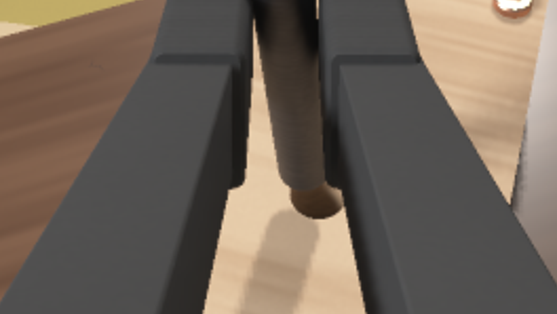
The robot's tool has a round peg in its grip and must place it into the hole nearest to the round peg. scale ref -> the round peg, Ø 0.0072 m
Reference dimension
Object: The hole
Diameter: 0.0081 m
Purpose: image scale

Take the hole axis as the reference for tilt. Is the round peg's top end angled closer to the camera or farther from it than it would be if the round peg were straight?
It's angled closer to the camera.
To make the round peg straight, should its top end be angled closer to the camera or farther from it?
It should be angled farther from the camera.
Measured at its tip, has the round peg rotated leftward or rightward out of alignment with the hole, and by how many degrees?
Rightward, 4°
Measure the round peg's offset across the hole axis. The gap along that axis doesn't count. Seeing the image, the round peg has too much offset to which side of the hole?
The left
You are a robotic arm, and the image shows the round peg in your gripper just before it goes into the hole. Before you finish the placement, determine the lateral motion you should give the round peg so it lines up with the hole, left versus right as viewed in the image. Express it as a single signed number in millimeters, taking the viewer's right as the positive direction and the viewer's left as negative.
+2.1 mm
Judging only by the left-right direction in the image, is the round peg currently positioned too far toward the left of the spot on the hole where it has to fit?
Yes
